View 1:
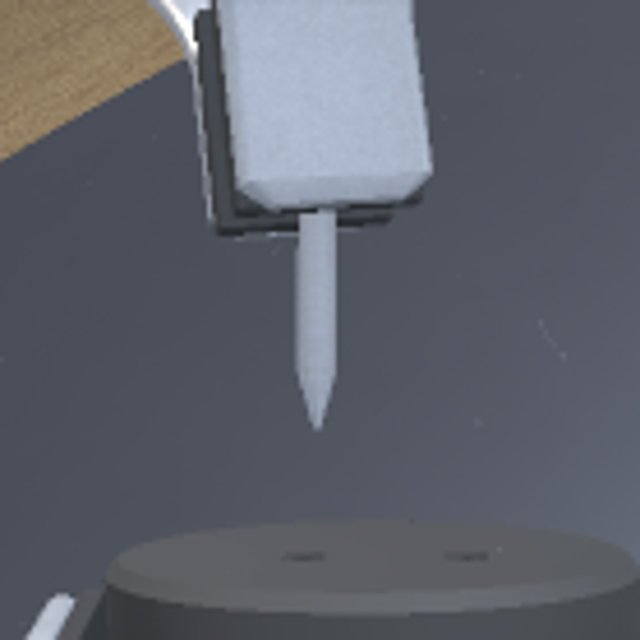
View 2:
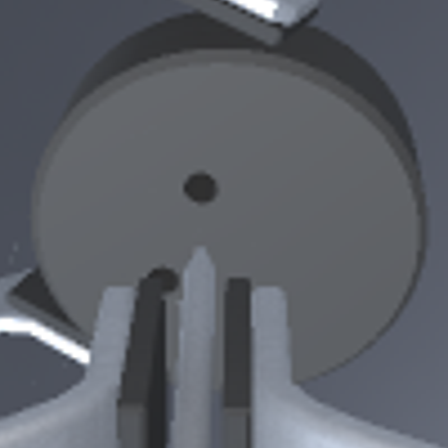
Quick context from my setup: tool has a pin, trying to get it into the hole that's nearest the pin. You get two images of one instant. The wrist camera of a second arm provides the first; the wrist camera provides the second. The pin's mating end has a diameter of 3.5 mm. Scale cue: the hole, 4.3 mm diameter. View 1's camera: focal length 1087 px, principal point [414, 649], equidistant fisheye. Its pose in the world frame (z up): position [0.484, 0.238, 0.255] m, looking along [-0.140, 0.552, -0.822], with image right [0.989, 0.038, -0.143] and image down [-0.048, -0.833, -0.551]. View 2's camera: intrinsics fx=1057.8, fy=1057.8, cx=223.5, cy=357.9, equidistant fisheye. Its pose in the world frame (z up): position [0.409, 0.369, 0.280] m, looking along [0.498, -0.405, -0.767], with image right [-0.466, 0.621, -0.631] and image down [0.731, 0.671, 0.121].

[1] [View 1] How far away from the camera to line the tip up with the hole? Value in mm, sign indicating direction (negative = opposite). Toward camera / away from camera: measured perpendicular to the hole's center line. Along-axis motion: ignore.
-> -1.4
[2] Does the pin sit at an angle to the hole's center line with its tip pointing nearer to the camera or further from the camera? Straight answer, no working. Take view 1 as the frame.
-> Nearer
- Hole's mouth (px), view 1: [303, 556]
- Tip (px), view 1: [316, 429]
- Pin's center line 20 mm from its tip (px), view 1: [317, 217]
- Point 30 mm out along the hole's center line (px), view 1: [301, 229]
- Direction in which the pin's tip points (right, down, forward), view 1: [0.00, 0.99, 0.17]
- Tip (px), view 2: [201, 247]
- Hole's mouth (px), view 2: [201, 188]
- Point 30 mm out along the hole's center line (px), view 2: [176, 328]
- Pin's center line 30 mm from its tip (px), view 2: [192, 420]
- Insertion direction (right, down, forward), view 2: [0.07, -0.61, 0.79]
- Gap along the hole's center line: 11.6 mm
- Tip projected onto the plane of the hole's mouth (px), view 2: [209, 200]
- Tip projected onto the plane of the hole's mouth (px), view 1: [318, 554]
